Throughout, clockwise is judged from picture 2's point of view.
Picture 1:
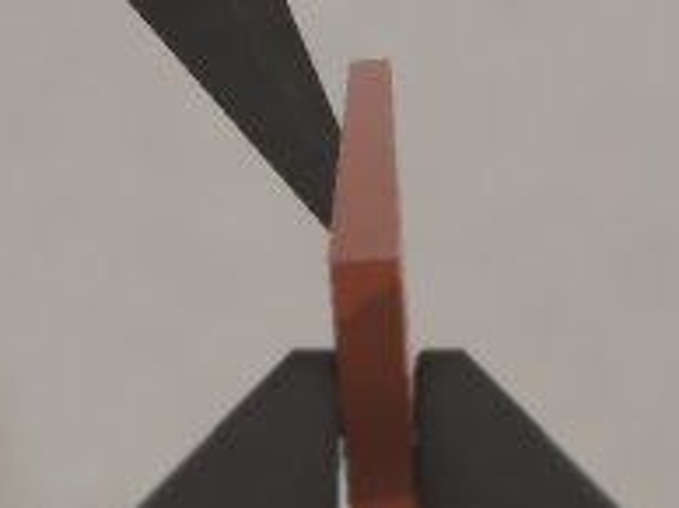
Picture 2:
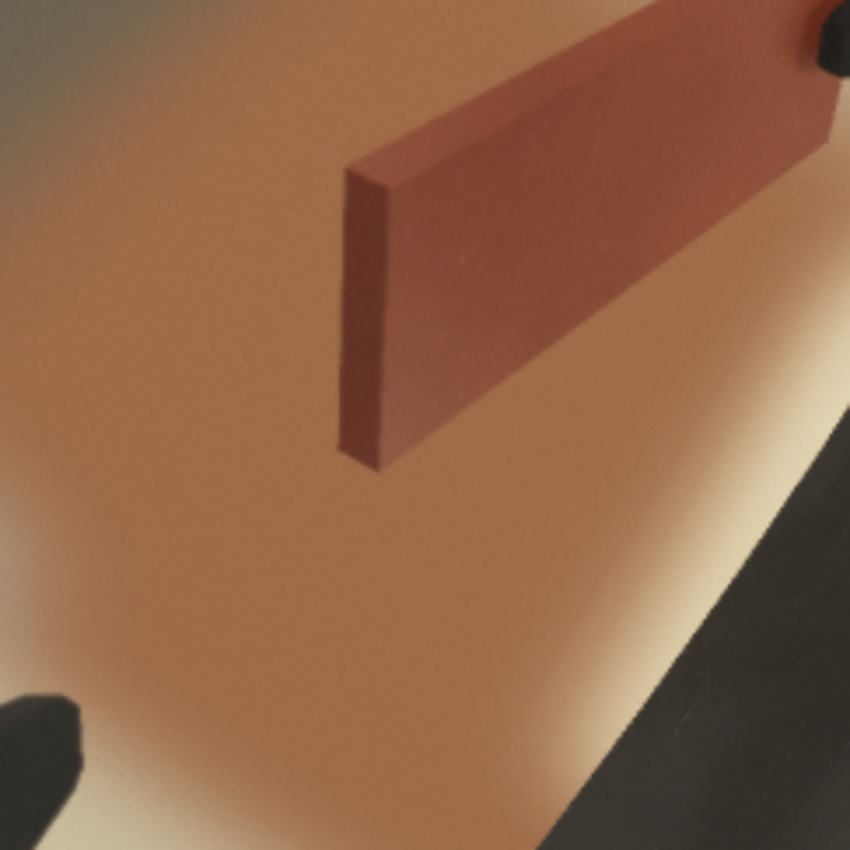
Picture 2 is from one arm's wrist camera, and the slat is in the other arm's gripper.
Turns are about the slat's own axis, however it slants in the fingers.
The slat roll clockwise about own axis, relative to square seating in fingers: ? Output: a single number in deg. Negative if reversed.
+4

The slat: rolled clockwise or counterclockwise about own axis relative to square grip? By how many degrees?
Clockwise, 4°
